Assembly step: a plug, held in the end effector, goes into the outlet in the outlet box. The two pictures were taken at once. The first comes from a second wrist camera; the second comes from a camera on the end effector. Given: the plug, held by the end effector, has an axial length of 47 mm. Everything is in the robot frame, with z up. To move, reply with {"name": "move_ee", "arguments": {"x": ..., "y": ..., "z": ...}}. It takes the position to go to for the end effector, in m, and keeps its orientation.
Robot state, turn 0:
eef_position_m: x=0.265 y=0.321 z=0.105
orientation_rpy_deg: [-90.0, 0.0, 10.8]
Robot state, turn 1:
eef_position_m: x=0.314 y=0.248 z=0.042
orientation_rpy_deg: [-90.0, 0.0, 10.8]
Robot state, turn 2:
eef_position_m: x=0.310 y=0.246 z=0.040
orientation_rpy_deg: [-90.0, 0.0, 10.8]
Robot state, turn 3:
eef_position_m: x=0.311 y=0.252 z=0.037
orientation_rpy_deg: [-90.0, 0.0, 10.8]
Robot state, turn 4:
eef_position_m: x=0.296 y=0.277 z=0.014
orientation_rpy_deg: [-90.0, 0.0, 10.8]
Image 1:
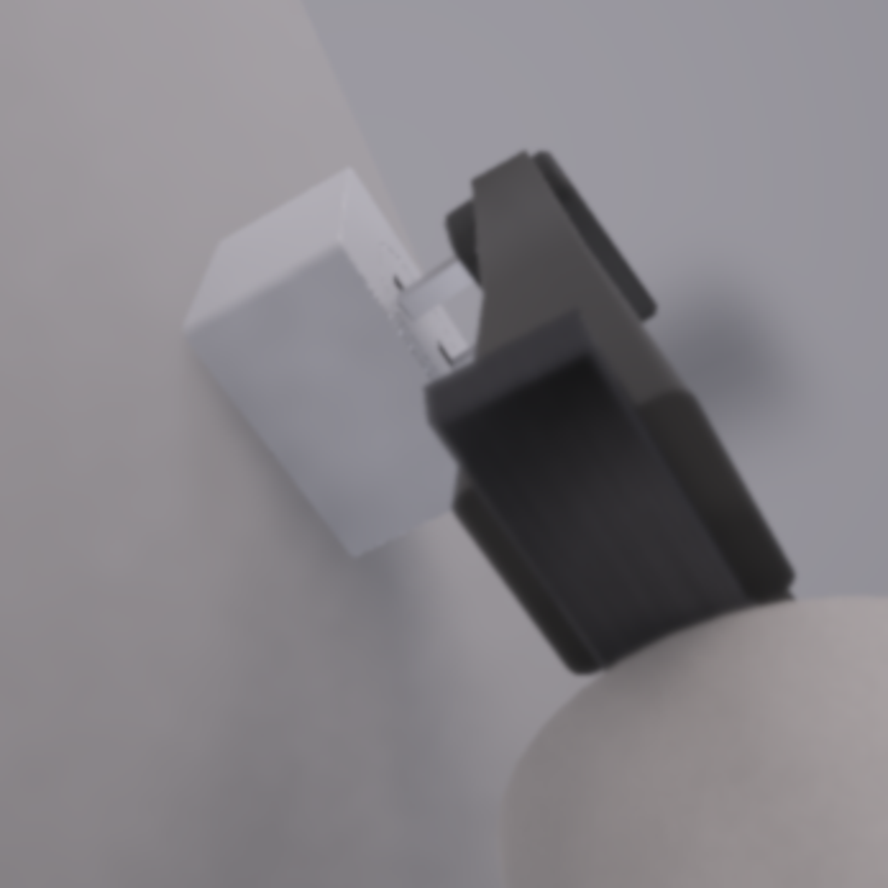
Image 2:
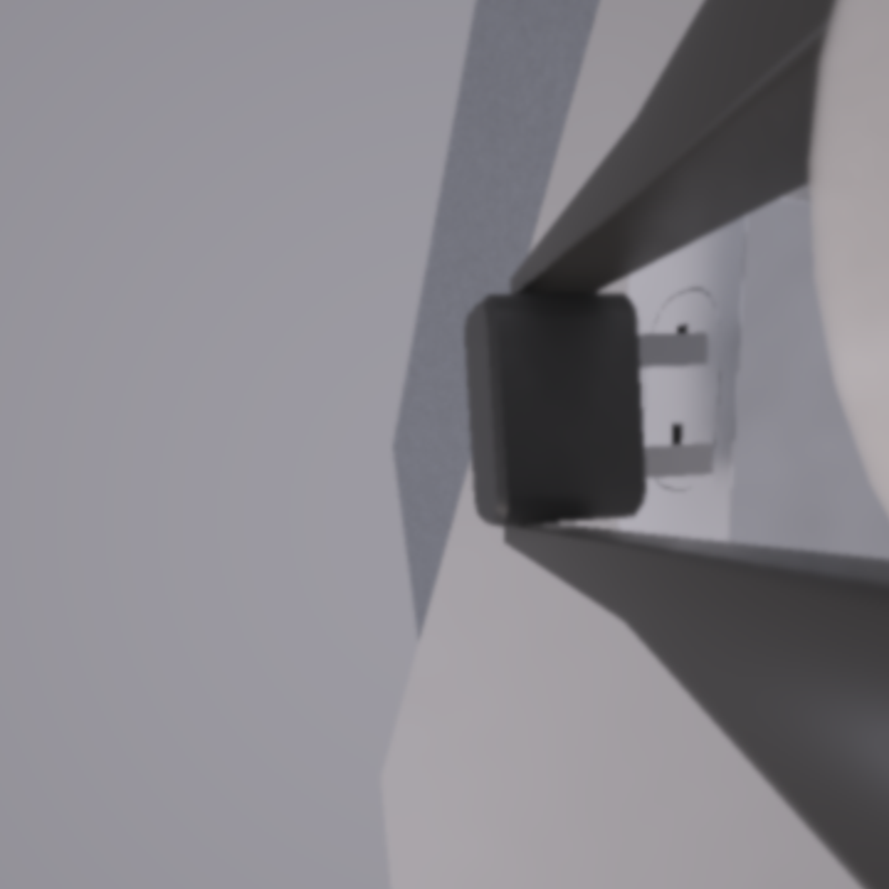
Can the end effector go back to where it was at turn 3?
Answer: {"name": "move_ee", "arguments": {"x": 0.311, "y": 0.252, "z": 0.037}}
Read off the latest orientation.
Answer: [-90.0, 0.0, 10.8]
